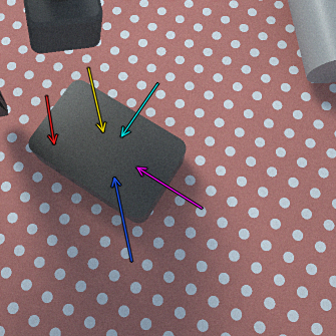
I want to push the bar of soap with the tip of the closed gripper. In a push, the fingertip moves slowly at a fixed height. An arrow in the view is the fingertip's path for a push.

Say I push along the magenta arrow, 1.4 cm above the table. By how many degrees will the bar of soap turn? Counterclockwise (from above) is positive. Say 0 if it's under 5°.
0
